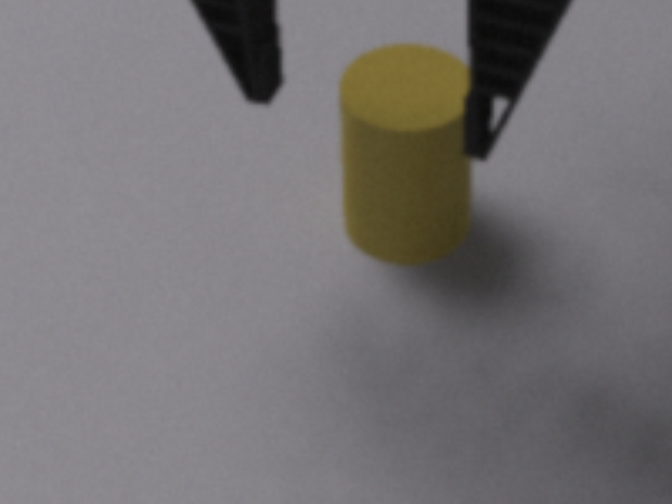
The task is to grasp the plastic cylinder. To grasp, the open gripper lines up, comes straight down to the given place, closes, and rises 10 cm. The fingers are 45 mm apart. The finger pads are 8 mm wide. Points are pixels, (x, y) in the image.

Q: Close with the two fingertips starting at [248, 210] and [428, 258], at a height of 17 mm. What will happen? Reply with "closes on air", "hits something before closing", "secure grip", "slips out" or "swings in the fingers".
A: closes on air
